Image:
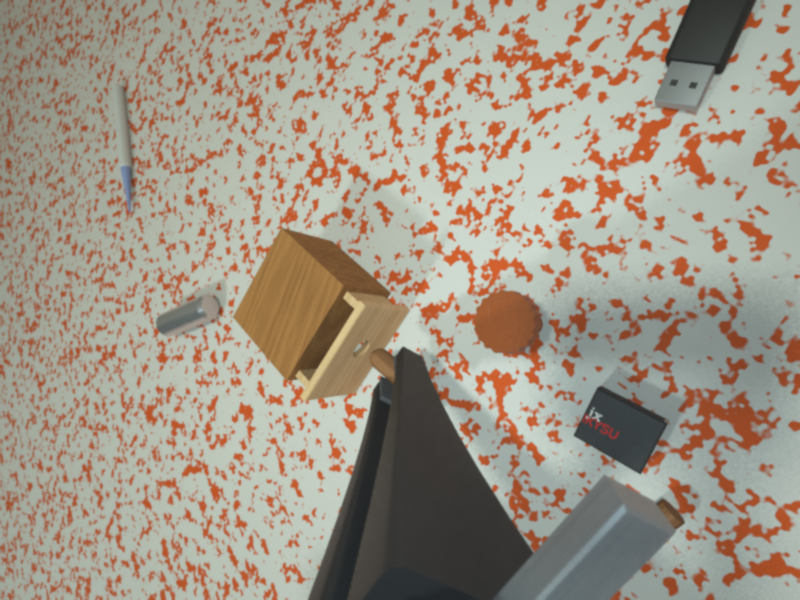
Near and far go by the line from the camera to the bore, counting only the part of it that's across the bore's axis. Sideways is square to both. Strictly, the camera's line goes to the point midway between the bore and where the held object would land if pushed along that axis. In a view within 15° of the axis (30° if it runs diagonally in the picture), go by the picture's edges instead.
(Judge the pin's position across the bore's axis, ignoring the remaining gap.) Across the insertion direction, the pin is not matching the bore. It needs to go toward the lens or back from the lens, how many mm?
Back from the lens, 3 mm.

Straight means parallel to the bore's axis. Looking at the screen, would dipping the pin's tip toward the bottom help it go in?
No

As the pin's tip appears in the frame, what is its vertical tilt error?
Tip tilted down

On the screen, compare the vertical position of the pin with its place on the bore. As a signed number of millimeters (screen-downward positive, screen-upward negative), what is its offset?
-2 mm
